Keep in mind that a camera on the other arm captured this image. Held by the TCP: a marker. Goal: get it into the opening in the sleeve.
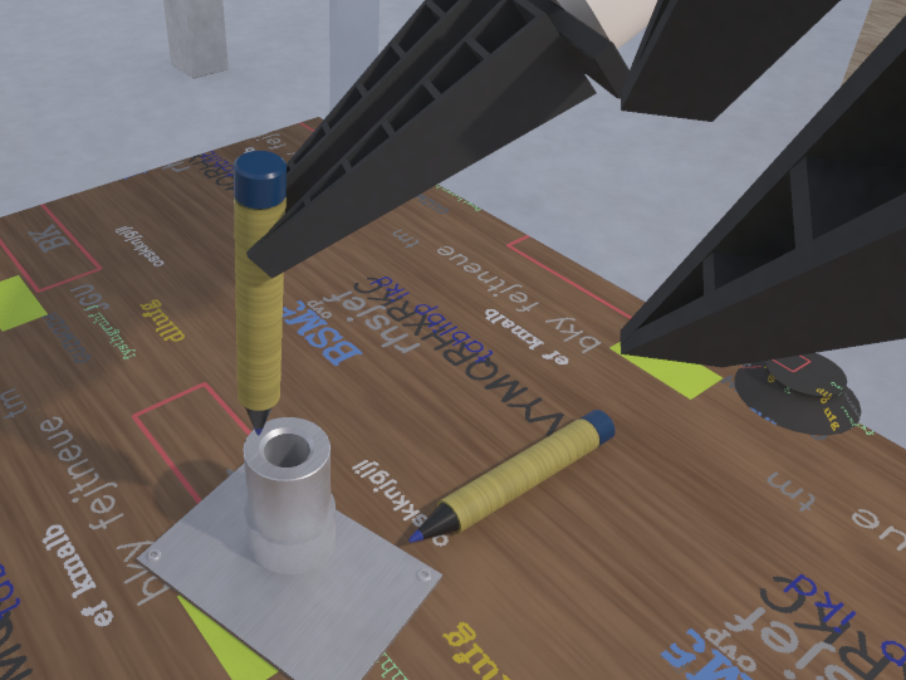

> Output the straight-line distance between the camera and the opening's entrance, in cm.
34.4 cm

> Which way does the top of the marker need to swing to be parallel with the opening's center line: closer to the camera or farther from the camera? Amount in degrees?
Farther, 4°

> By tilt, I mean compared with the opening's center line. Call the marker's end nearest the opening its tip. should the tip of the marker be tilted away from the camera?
no

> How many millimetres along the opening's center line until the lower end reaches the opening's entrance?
9.4 mm

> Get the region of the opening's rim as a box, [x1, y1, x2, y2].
[263, 430, 310, 464]

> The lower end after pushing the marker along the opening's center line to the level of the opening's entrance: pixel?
[259, 450]

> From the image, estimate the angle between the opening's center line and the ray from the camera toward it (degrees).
44°

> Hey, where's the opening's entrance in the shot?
[286, 447]

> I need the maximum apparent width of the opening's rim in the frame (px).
47 px

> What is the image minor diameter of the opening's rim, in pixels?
34 px

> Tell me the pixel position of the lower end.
[258, 433]

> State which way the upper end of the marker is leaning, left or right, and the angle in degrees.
Right, 3 degrees

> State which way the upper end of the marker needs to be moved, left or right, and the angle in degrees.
Left, 3 degrees
